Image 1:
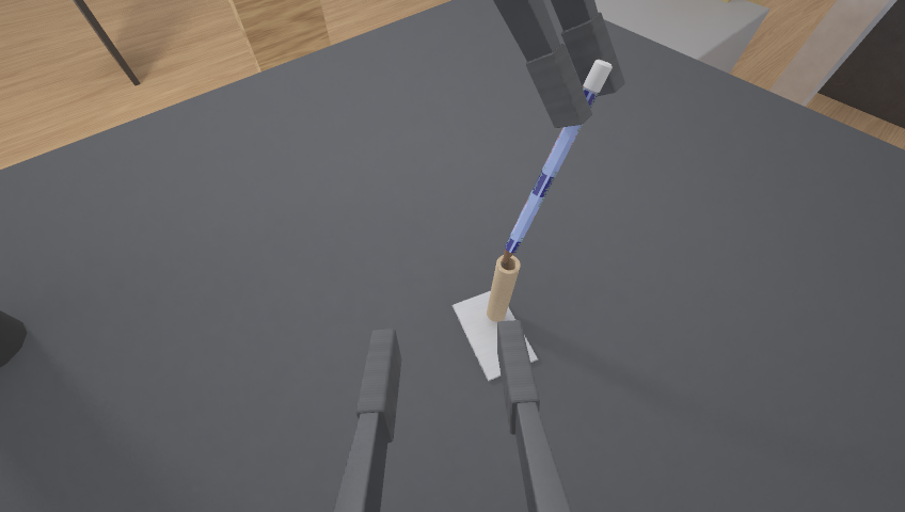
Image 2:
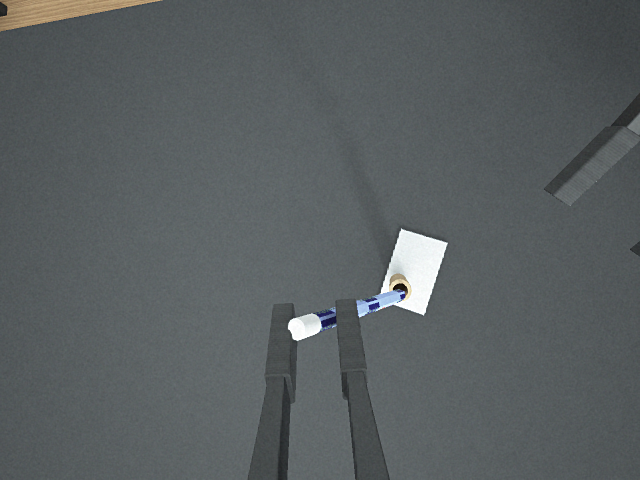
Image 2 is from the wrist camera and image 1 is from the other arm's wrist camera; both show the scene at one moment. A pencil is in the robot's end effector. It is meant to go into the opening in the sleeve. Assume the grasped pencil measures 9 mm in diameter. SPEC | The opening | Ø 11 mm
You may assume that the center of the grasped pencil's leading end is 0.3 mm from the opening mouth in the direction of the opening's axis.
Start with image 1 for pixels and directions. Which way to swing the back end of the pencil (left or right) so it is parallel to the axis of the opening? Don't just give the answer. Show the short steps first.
Leading end at [501, 266]
50 mm back along its center line: [530, 209]
If it were straight, that would be at [512, 221]
The difference has a component of 15.2 px right
At about 1.62 px/mm, that's 15.2 / 1.62 = 9.4 mm
Its back end leans asin(9.4 / 50) = 11° that way, so its leading end points left
So: Left
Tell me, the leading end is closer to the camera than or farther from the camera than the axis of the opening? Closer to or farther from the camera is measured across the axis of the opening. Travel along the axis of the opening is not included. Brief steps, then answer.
Leading end at [501, 266], opening at [508, 263]
Gap along the axis ≈ 0.3 mm
Pushed straight in, it lands at [501, 266]
Its miss has a component of 4.2 px closer to the camera
Scale that way ≈ 1.14 px/mm
Offset = 4.2 / 1.14 = 3.7 mm
So: Closer
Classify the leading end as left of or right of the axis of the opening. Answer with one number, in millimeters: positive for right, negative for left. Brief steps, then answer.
Leading end at [501, 266], opening at [508, 263]
Gap along the axis ≈ 0.3 mm
Pushed straight in, it lands at [501, 266]
Its miss has a component of 5.8 px left
Scale that way ≈ 1.4 px/mm
Offset = 5.8 / 1.4 = 4.1 mm
So: -4.1
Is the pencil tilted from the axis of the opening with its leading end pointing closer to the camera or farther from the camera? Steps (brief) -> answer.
Leading end at [501, 266]
50 mm back along its center line: [530, 209]
If it were straight, that would be at [512, 221]
The difference has a component of 18.8 px farther from the camera
At about 1.2 px/mm, that's 18.8 / 1.2 = 15.7 mm
Its back end leans asin(15.7 / 50) = 18° that way, so its leading end points closer to the camera
So: Closer
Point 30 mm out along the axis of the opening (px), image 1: [514, 238]
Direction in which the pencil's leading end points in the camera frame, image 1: [-0.28, 0.74, 0.62]
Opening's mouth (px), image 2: [400, 290]
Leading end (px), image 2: [407, 292]
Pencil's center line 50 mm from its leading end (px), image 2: [381, 301]
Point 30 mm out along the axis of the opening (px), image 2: [401, 295]
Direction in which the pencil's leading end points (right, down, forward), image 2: [0.55, 0.02, 0.84]
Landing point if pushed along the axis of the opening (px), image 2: [407, 292]
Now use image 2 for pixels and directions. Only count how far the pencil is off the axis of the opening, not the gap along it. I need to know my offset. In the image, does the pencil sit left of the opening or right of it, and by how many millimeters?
Right of it, 5.4 mm
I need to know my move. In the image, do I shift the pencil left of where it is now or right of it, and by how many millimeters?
Left of it, 5.4 mm
